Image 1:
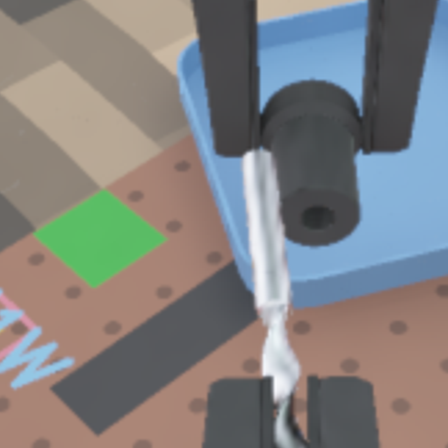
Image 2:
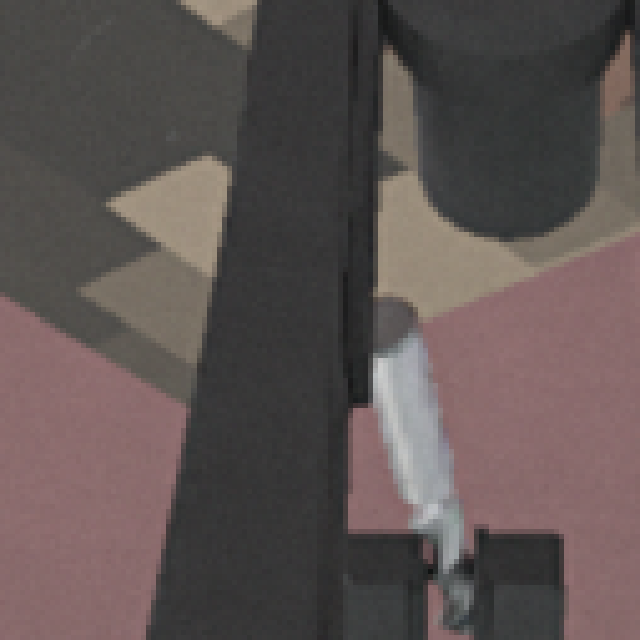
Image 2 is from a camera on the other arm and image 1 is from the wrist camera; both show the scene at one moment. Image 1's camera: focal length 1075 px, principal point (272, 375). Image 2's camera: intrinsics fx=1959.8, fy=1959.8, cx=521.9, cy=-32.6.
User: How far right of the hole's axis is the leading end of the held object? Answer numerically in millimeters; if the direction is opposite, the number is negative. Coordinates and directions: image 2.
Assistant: -9.4
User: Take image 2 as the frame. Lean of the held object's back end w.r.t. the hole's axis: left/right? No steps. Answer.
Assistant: Right
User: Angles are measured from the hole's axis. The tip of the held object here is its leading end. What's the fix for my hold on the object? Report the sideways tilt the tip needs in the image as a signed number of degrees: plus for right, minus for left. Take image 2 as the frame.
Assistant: 4°
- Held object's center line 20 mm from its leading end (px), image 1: (270, 271)
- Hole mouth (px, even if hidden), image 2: (509, 168)
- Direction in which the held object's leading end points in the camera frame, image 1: [-0.09, -0.85, 0.53]
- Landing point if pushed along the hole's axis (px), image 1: (258, 157)
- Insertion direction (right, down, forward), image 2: [-0.01, -0.67, -0.74]
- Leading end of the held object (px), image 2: (385, 322)
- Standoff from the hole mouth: 0.3 mm
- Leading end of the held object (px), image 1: (258, 159)
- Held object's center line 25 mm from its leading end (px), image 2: (423, 470)
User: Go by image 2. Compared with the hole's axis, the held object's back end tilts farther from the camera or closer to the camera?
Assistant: Farther
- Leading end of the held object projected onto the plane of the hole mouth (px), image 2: (385, 320)
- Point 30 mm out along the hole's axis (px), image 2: (513, 380)
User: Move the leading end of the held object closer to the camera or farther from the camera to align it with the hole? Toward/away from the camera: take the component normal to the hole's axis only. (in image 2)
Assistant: Farther
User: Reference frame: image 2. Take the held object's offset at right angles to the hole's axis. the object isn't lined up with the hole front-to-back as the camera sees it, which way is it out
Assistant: forward, toward the camera
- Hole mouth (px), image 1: (317, 218)
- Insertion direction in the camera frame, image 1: [-0.03, -0.81, 0.59]
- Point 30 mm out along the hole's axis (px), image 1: (329, 378)
